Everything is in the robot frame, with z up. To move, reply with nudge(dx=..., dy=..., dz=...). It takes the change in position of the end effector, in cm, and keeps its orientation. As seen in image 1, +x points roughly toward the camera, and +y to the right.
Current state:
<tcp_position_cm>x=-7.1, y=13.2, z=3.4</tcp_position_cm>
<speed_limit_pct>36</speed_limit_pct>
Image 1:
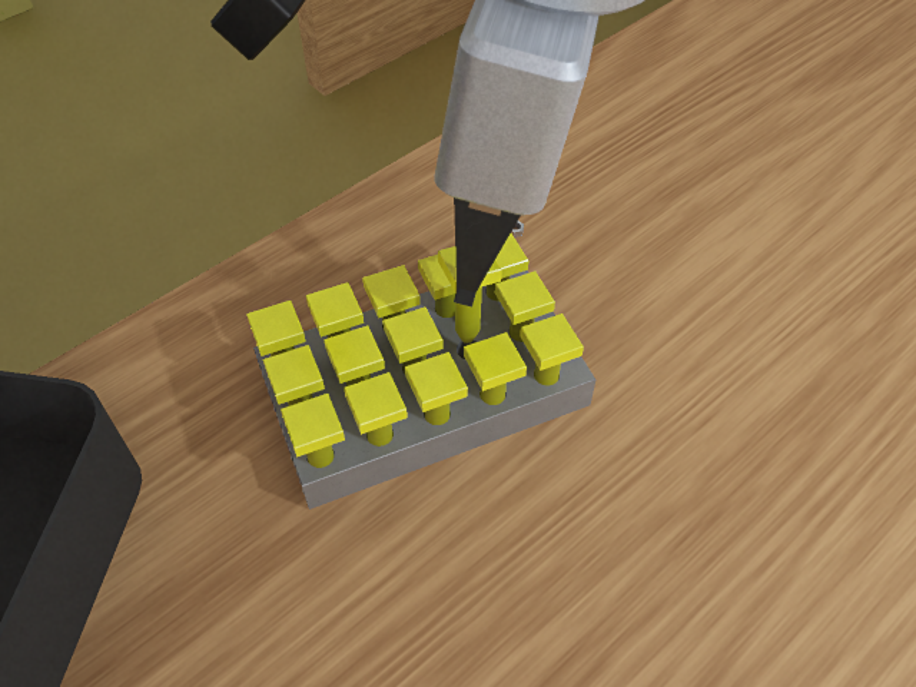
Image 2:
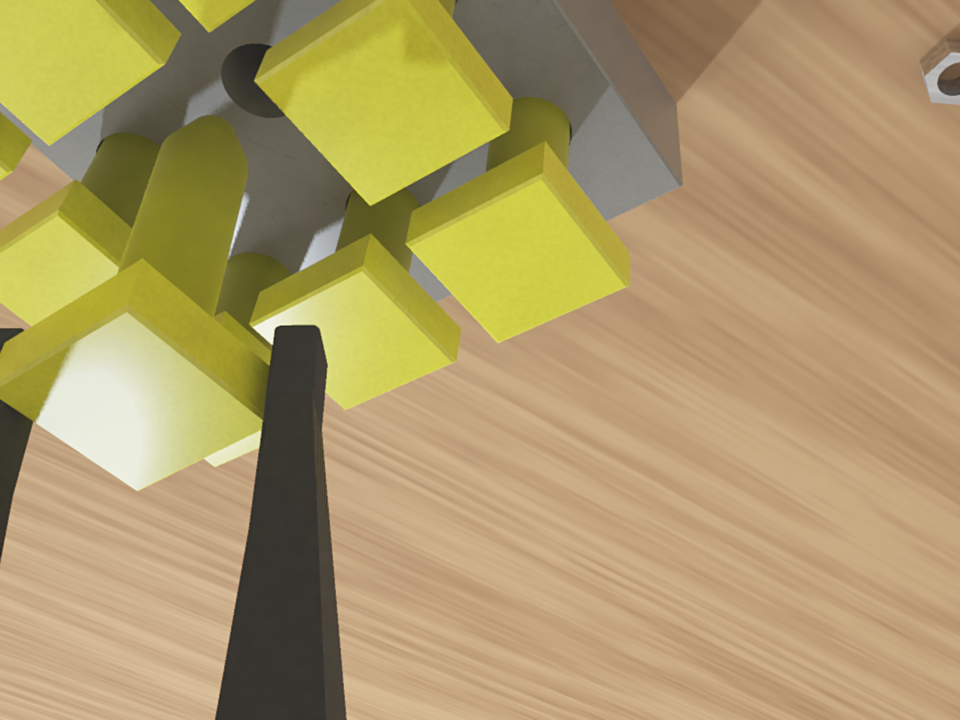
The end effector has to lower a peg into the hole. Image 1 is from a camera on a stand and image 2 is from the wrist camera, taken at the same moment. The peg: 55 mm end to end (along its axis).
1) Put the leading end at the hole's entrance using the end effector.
nudge(dx=-0.4, dy=0.1, dz=-1.5)
